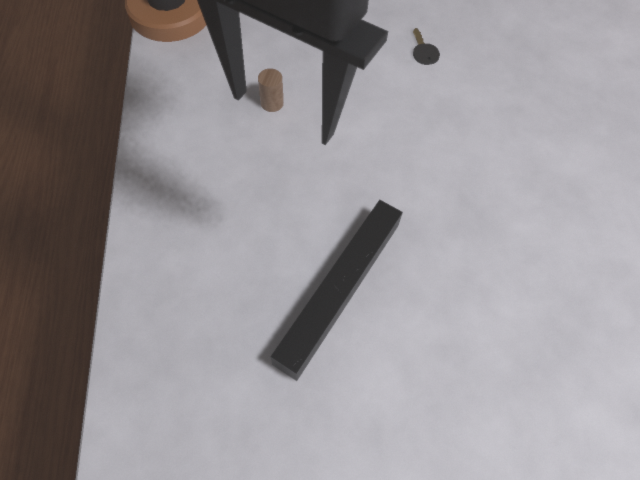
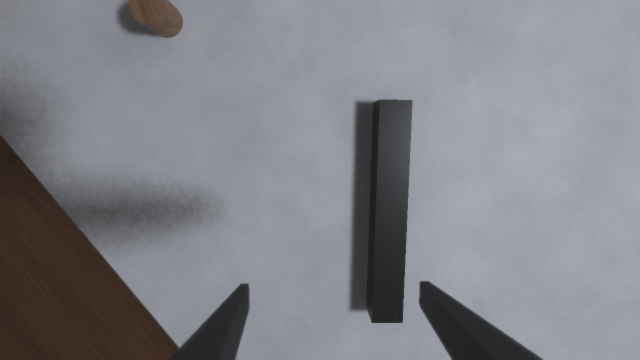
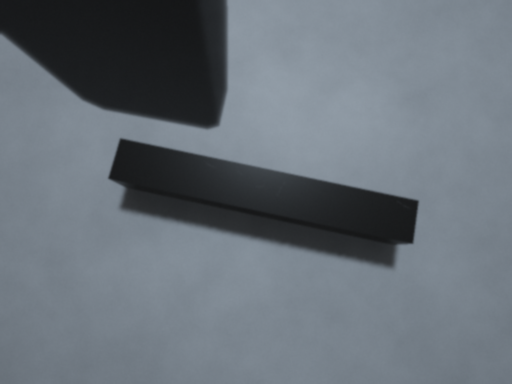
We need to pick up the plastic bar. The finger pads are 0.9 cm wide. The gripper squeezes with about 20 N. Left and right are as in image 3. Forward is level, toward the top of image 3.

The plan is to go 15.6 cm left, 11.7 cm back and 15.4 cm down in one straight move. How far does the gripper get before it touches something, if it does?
About 22.9 cm
